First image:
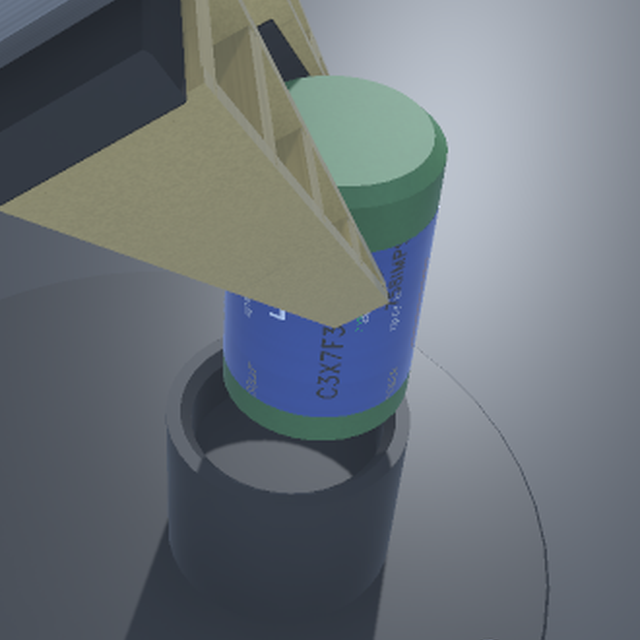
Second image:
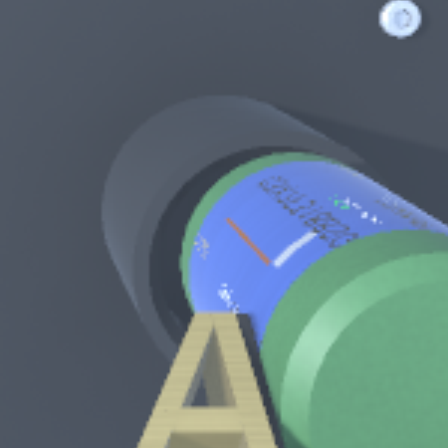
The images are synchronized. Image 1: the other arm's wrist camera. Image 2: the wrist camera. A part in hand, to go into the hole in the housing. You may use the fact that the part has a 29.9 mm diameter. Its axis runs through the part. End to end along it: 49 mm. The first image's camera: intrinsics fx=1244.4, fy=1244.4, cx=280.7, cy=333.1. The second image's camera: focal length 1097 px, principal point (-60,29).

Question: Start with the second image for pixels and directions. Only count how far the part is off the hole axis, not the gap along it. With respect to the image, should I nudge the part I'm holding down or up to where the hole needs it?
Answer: down
